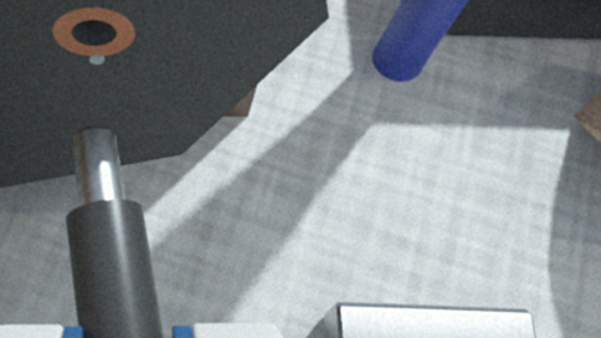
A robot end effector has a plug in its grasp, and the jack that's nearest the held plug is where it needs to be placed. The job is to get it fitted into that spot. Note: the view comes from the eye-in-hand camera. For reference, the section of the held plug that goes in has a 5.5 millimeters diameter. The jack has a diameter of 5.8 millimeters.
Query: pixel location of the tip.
[93, 133]
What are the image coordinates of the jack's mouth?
[94, 33]
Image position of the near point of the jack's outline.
[94, 19]
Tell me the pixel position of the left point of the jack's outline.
[71, 32]
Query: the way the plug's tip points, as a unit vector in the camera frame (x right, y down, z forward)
[-0.15, -0.90, 0.40]
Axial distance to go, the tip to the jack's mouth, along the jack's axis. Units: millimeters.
12 mm
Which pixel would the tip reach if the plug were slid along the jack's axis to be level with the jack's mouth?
[94, 49]
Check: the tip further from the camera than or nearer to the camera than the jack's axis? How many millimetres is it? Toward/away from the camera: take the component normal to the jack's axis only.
Further, 4 mm
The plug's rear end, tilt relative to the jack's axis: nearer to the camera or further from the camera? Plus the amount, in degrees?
Nearer, 1°
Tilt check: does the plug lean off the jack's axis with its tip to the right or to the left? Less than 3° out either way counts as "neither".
Left
